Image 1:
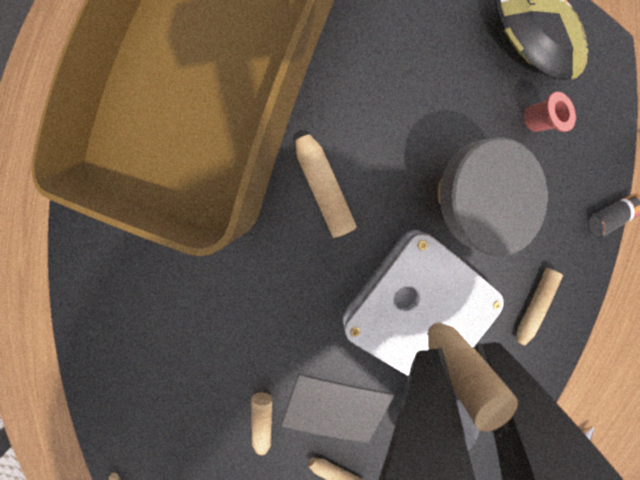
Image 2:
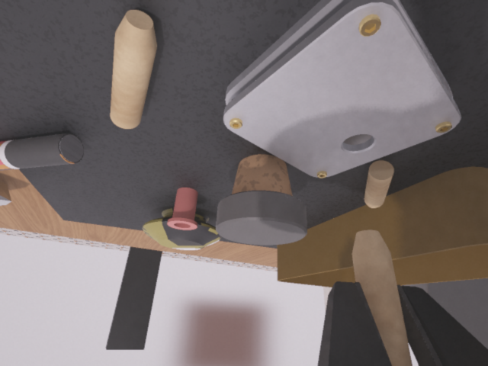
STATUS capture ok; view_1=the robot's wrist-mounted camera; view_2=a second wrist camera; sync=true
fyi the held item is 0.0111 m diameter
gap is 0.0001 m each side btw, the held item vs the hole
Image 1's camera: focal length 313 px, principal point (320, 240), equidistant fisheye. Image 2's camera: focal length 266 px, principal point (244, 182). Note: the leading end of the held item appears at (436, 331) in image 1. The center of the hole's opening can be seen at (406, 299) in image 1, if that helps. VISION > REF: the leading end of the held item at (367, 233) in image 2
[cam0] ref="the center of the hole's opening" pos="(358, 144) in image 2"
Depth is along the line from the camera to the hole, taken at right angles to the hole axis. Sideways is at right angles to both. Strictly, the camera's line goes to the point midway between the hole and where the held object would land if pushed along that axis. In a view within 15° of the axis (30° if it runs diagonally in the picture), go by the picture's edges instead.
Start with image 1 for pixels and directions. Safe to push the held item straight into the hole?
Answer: Not yet. Move the held item 1.4 mm to the left and 1.2 mm toward the bottom of the picture. Then slide it straight in.
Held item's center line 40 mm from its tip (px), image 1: (490, 403)
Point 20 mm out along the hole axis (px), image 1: (420, 317)
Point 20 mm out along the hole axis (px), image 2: (366, 192)
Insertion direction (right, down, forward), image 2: [0.05, -0.89, 0.45]
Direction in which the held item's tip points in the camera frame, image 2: [0.05, -0.89, 0.45]
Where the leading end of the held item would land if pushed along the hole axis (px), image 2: (353, 145)
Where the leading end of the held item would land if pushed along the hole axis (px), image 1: (410, 296)
